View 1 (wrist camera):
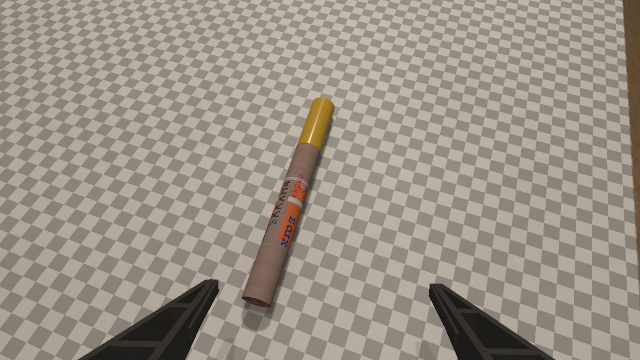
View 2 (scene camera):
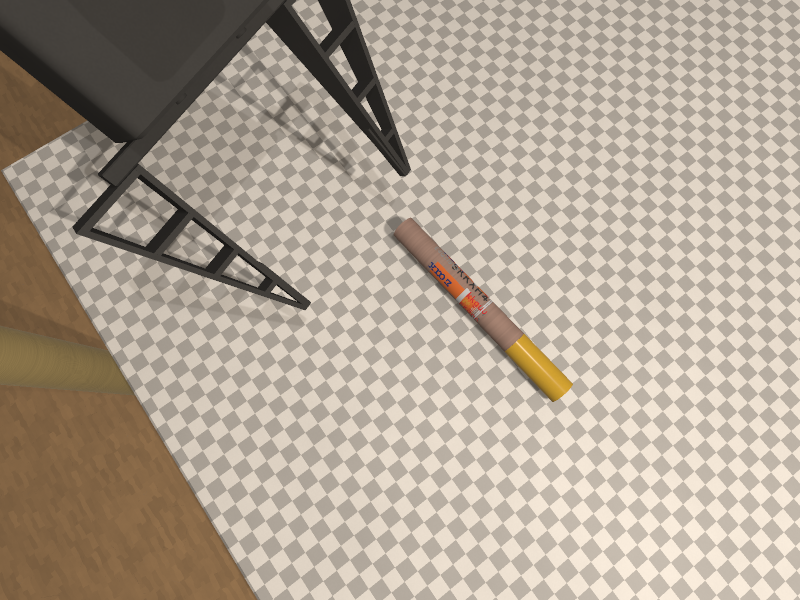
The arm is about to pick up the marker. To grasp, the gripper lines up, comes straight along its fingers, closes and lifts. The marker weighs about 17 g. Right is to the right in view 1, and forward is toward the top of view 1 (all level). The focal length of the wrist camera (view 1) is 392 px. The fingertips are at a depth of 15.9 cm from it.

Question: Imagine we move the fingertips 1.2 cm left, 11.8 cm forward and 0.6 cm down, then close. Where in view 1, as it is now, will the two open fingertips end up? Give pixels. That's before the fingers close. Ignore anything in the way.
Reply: [227, 87] and [374, 89]

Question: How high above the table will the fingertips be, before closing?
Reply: 5.0 cm

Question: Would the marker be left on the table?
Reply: Yes.

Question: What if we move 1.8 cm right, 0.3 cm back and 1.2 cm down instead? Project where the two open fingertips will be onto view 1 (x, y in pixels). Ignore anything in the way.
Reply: [265, 301] and [465, 305]

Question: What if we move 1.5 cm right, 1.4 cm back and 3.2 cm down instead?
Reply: [263, 336] and [451, 340]
